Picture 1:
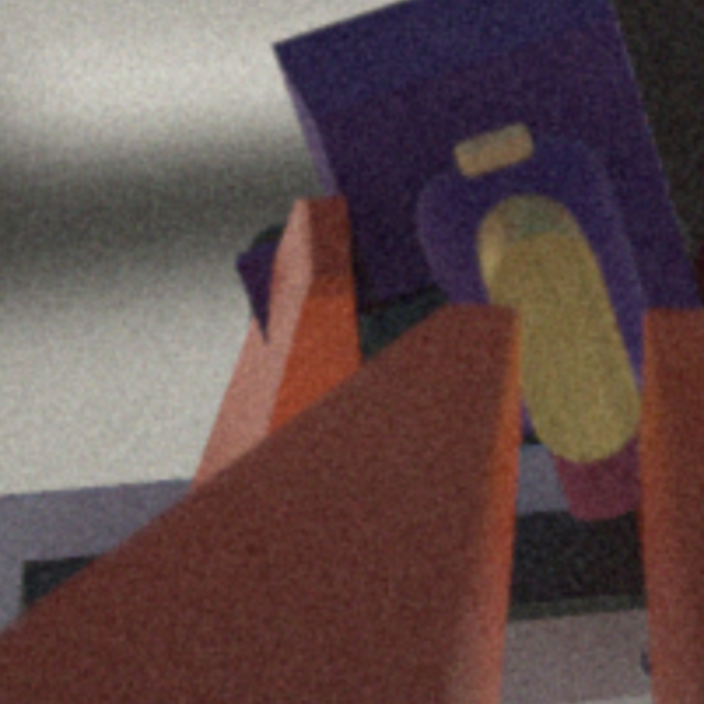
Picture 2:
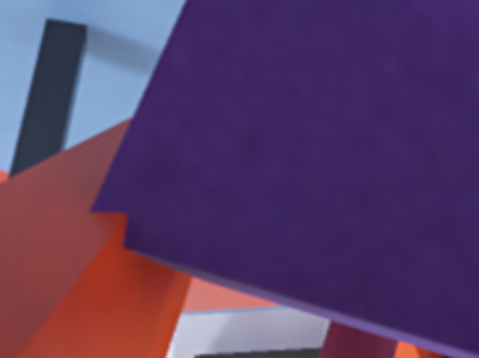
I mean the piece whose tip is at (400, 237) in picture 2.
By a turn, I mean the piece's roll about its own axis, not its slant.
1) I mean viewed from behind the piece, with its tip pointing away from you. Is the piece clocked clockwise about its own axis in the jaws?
Yes
